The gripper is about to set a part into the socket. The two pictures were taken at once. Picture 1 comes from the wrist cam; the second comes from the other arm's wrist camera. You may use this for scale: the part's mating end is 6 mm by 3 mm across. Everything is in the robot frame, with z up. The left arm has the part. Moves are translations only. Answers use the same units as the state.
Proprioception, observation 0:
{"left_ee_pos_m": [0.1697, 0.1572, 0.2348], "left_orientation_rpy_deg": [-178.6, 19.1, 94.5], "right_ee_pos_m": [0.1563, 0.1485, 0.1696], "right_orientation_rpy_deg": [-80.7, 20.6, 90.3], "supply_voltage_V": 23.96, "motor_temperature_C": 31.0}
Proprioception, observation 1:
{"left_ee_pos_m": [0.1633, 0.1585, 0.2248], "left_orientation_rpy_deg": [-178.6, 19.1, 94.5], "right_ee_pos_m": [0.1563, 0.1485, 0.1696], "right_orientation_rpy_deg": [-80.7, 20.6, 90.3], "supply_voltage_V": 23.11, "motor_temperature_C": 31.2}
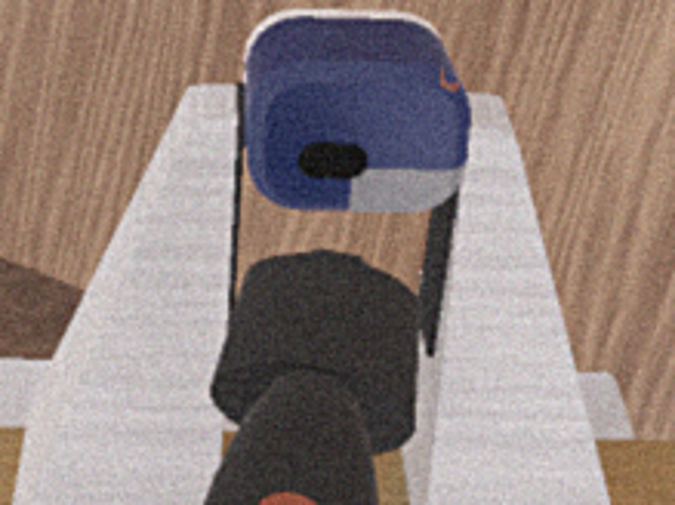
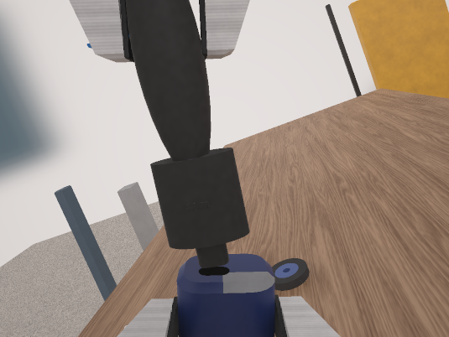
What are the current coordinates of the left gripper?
[0.1633, 0.1585, 0.2248]

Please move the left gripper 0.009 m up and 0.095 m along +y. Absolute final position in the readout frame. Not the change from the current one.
[0.1633, 0.2535, 0.2338]
